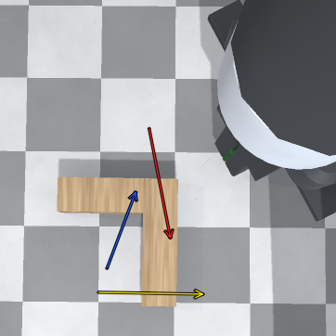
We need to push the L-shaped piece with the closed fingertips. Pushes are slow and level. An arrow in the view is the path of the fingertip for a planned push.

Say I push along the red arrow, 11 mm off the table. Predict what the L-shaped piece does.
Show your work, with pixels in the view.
The push goes from (149, 128) to (170, 237).
In the view, it goes mostly down.
The center of mass is at (136, 223).
The push's line passes right of the center of mass.
Pushing down, right of the center of mass, turns it clockwise.
Answer: It slides, and turns clockwise by about 45° (seen from above).
